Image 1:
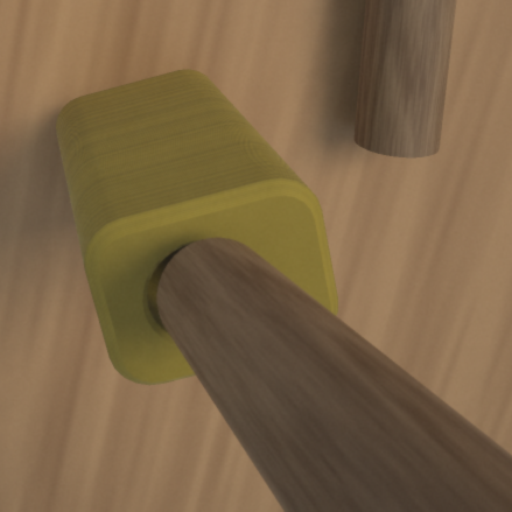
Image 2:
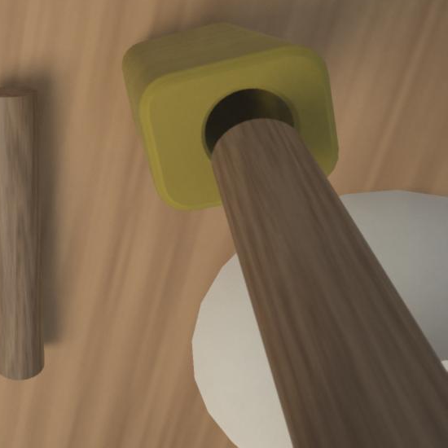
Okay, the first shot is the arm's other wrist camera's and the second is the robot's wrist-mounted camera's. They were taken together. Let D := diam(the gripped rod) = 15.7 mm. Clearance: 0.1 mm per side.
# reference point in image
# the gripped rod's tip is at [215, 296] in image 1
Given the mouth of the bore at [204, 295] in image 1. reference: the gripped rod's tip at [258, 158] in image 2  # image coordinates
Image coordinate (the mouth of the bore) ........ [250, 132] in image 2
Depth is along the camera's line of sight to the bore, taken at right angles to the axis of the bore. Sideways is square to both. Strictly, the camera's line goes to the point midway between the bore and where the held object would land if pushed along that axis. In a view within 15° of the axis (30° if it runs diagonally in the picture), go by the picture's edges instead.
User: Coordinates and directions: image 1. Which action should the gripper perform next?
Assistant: Tilt the gripped rod's back end 7° left and 10° farther from the camera, pivoting on its leading end. Shift the gripped rod 1 mm left and 3 mm farther from the camera. Then push it straight in.
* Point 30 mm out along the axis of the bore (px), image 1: [277, 453]
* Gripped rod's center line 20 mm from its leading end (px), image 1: [273, 359]
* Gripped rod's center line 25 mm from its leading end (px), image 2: [299, 251]
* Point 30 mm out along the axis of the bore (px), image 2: [314, 191]
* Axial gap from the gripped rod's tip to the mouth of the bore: 6 mm
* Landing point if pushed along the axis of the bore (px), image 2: [249, 149]
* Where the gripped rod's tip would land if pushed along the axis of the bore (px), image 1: [204, 274]
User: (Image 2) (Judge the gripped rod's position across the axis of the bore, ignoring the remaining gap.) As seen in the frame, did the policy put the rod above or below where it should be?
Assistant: Below
